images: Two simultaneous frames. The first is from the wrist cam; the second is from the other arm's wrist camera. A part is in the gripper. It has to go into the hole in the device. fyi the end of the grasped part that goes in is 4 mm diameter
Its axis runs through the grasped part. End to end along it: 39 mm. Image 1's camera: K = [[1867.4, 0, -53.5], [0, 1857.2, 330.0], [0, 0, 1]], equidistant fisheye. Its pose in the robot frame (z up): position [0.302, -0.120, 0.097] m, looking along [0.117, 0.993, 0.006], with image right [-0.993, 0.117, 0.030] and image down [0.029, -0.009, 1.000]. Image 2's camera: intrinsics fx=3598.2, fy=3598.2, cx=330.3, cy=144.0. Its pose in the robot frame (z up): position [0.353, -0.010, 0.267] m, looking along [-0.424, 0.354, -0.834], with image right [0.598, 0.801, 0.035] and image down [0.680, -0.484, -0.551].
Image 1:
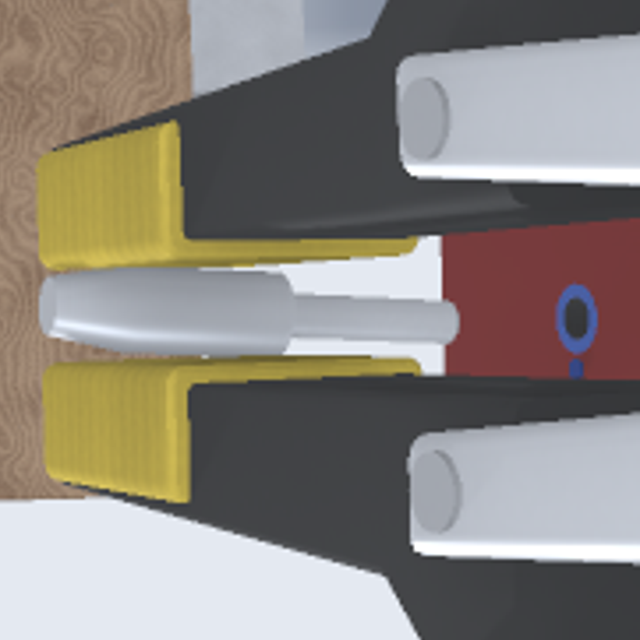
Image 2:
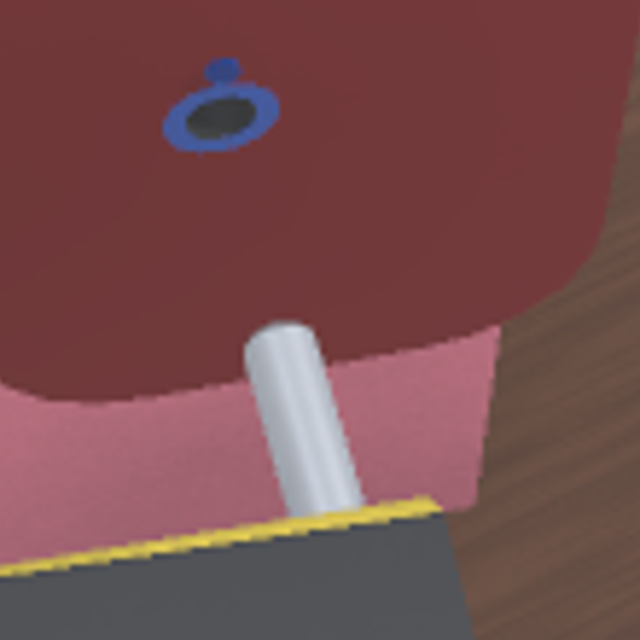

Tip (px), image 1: [452, 322]
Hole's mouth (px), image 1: [576, 318]
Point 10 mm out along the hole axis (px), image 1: [491, 321]
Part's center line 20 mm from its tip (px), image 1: [256, 314]
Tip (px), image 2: [275, 334]
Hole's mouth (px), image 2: [221, 118]
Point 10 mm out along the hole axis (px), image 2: [258, 266]
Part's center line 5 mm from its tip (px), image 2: [299, 415]
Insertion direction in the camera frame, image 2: [-0.22, -0.82, 0.53]
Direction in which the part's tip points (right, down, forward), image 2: [-0.26, -0.84, 0.47]
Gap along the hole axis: 14.4 mm
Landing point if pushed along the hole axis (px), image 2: [220, 118]
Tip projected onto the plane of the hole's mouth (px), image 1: [576, 318]
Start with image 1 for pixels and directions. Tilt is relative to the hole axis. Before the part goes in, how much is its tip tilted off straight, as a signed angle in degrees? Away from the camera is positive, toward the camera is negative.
-2°
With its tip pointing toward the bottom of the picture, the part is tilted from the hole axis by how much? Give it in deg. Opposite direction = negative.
4
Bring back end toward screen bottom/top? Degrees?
Toward screen bottom, 4°
